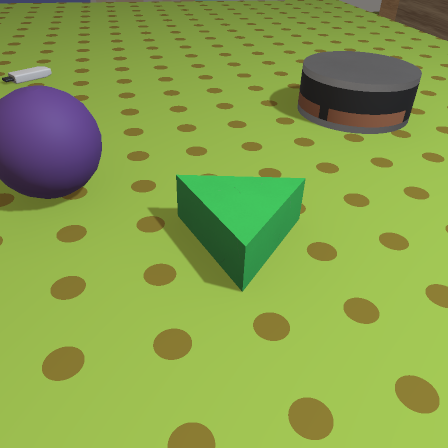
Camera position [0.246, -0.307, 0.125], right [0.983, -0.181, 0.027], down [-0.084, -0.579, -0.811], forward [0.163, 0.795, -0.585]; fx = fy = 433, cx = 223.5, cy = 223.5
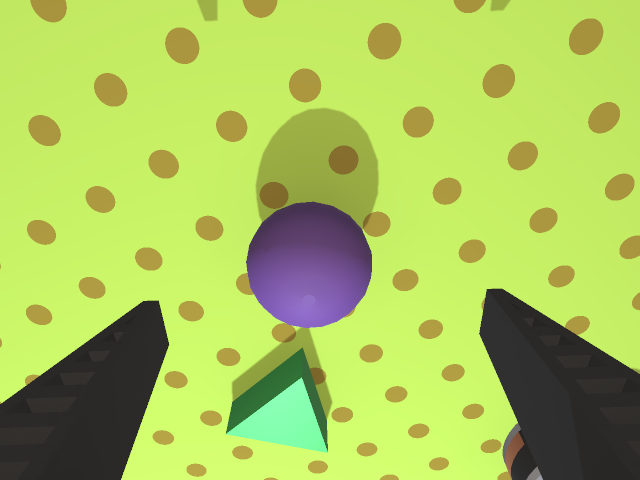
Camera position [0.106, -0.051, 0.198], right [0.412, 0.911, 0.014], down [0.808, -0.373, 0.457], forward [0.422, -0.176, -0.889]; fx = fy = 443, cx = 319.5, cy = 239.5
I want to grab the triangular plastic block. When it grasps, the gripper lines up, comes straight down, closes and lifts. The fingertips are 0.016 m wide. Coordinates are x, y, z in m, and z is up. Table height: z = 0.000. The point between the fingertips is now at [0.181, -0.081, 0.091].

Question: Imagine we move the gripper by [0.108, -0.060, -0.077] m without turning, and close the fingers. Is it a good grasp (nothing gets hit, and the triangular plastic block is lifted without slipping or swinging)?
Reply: Yes.

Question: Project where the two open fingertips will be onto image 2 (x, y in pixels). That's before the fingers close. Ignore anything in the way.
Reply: [221, 411] and [385, 406]
